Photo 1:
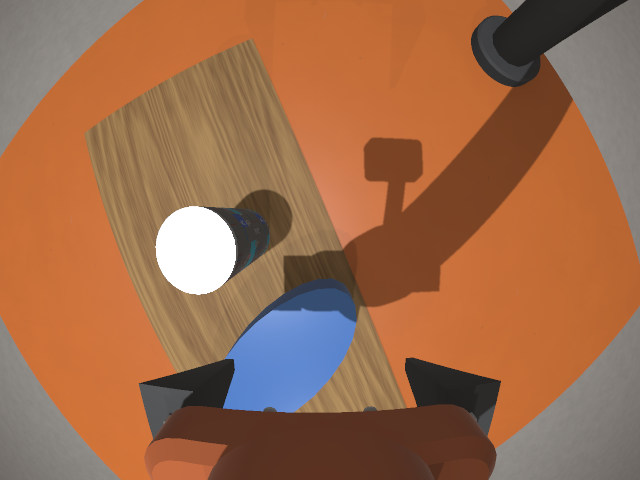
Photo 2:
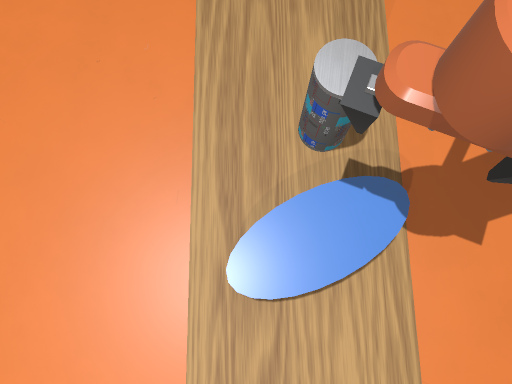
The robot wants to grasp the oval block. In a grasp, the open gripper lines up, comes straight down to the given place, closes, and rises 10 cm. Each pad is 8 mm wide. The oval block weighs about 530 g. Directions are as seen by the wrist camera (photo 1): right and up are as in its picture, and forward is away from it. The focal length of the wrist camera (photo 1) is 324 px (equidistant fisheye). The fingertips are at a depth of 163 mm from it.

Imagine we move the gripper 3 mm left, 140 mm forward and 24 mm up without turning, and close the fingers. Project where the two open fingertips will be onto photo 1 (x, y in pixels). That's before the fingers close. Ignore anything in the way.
(267, 286) and (365, 285)

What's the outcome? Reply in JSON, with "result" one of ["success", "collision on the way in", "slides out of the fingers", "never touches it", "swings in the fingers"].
{"result": "slides out of the fingers"}
